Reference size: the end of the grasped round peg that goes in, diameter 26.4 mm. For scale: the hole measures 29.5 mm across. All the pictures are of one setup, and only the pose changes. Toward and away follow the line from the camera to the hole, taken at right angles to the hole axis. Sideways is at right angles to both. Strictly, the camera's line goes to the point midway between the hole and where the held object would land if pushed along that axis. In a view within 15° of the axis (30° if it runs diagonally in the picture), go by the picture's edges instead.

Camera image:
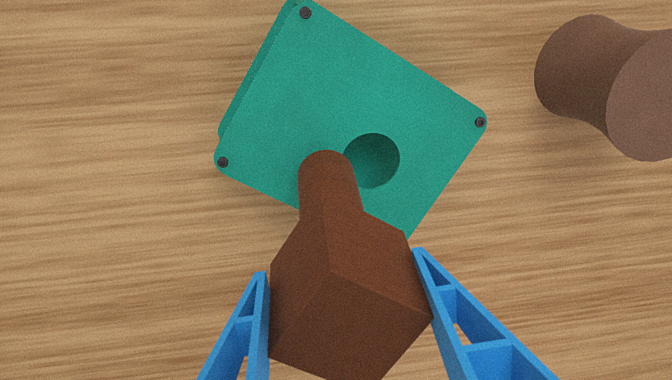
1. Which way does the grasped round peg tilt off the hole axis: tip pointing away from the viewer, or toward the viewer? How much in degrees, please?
1° toward

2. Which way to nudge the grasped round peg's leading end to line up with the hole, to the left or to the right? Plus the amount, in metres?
0.0222 m right
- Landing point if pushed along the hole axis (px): [323, 169]

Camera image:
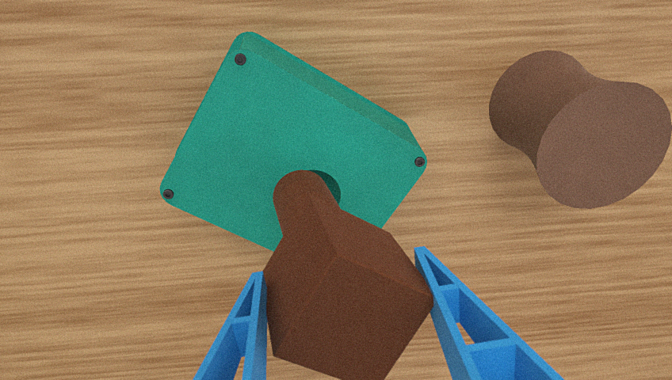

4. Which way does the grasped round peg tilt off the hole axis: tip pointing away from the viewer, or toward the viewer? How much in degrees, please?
7° away

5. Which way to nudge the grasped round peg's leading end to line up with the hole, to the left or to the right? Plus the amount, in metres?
0.0055 m right
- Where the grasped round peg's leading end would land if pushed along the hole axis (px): [300, 182]

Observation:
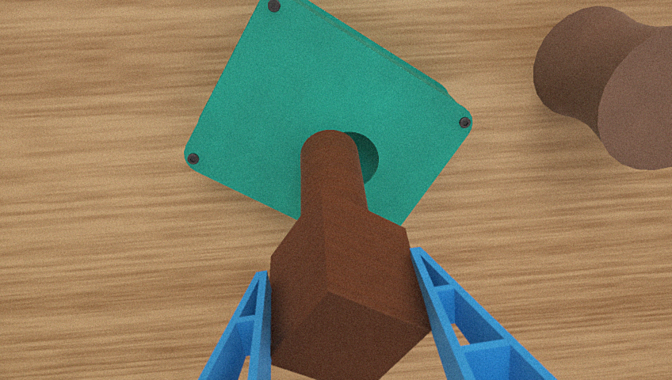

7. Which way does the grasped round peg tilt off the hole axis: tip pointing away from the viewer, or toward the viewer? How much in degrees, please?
9° toward

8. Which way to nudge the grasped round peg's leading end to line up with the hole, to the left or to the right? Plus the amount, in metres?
0.0076 m right
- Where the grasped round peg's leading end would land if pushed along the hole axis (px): [329, 153]

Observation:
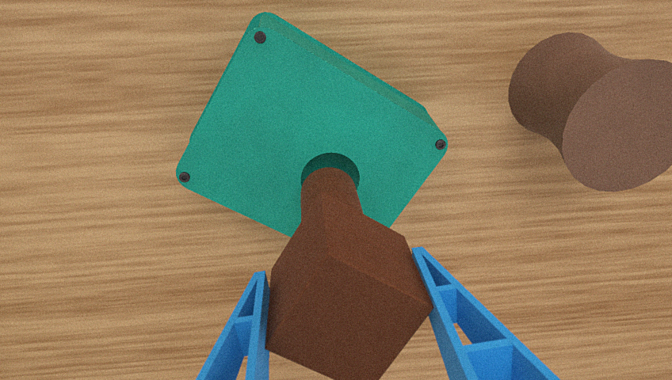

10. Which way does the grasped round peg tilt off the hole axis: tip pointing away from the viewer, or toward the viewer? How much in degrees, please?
7° away

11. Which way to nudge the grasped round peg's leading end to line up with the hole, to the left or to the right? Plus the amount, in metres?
0.0019 m right
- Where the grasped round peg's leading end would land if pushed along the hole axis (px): [326, 182]

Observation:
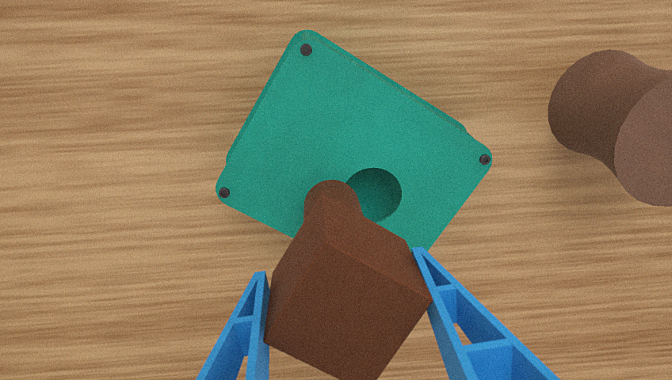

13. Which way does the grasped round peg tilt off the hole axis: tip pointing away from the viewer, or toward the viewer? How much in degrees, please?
7° away

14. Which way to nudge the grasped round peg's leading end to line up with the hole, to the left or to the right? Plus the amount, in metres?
0.0200 m right
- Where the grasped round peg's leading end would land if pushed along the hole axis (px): [331, 203]

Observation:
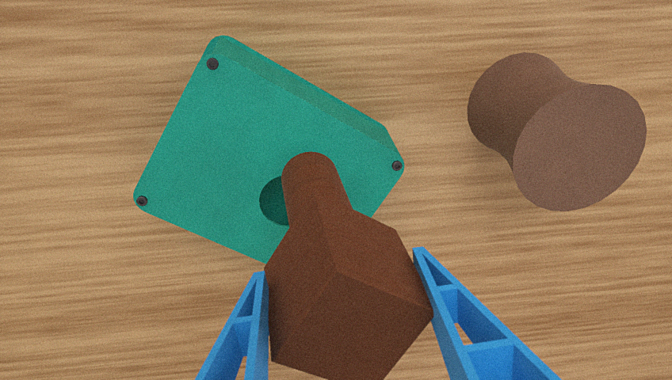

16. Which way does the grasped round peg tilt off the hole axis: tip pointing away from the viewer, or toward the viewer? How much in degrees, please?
0°

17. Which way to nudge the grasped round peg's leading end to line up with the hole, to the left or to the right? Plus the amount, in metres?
0.0110 m left
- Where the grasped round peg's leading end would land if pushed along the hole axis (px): [308, 168]

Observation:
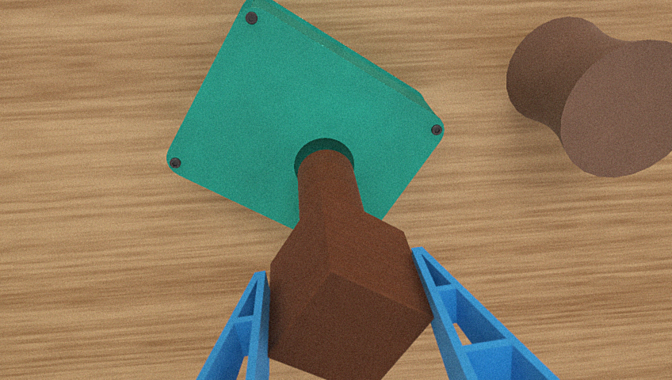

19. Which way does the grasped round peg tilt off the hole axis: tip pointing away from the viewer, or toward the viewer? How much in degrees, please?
0°

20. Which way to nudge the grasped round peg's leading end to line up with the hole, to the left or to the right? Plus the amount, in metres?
0.0000 m
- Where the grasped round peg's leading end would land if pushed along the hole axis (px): [324, 166]

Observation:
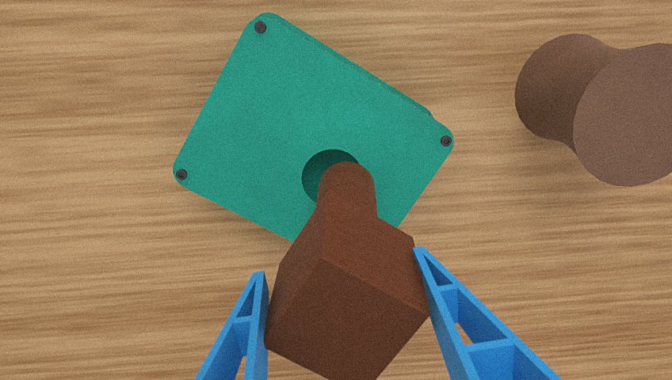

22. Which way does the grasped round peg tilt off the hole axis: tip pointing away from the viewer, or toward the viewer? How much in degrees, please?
0°

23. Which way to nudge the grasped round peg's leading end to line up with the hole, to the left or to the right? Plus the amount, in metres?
0.0058 m left
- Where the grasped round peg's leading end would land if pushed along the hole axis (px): [346, 184]
